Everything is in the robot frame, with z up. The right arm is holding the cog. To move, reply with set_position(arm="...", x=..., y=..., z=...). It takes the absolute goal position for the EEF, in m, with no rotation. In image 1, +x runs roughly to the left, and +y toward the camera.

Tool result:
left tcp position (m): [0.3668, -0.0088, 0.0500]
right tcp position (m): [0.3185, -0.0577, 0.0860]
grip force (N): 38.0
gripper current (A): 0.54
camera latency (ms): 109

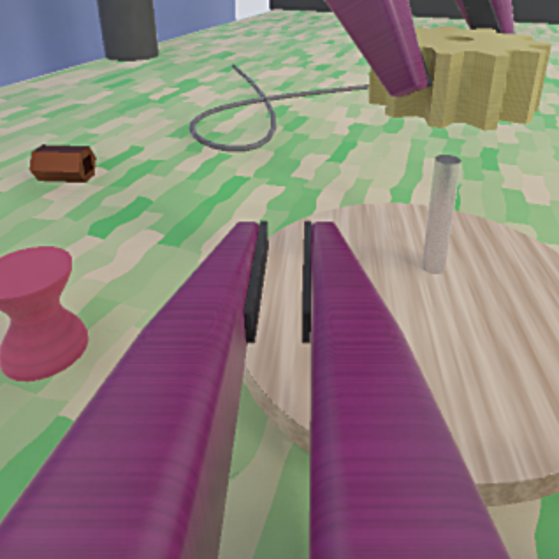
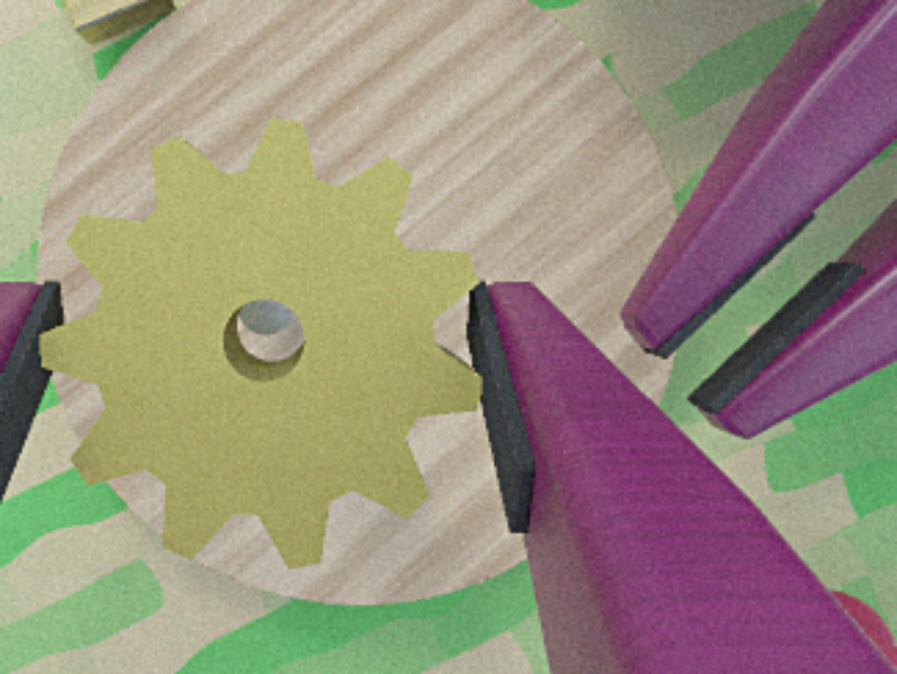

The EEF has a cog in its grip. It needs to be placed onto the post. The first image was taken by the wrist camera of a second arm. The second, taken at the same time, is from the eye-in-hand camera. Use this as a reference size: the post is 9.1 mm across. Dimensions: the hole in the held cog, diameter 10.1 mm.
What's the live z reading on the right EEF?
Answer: 0.0860

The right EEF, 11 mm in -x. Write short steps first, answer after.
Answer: Now at [0.3185, -0.0577, 0.0860]
Move by [-0.0110, 0.0000, 0.0000]
x: 0.3185 - 0.0110 = 0.3075
y: -0.0577 + 0.0000 = -0.0577
z: 0.0860 + 0.0000 = 0.0860
So: set_position(arm="right", x=0.3075, y=-0.0577, z=0.0860)
